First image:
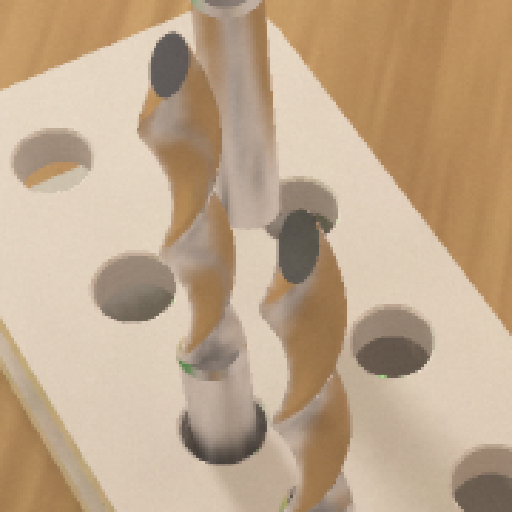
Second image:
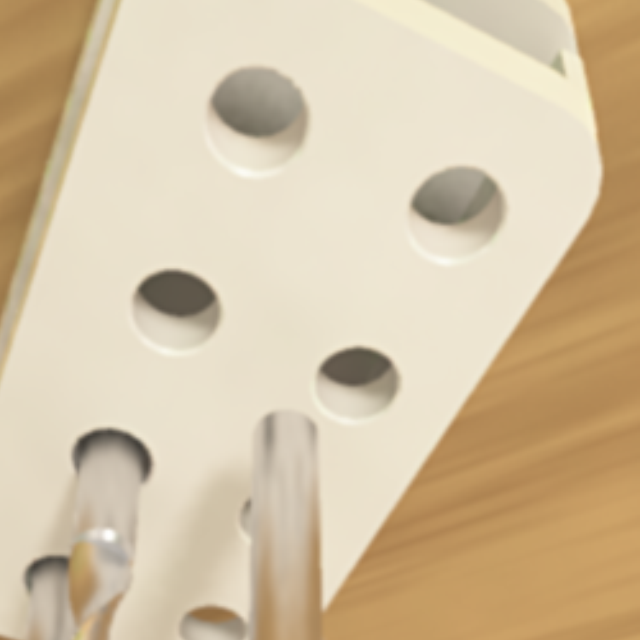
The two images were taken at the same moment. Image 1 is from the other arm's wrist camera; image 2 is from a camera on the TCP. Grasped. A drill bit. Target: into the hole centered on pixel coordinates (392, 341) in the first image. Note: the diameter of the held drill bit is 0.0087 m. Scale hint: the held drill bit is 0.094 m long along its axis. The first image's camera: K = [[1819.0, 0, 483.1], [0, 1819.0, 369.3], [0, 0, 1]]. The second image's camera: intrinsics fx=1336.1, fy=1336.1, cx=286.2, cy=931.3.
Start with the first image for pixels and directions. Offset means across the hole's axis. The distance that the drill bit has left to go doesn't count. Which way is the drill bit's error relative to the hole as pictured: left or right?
Left
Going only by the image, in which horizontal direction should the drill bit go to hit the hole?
Rightward
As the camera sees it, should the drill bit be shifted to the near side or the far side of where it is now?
the near side
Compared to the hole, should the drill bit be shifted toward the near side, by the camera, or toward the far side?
Toward the near side, 16.0 mm.
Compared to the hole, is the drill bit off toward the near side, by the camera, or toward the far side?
Toward the far side, 16.0 mm.
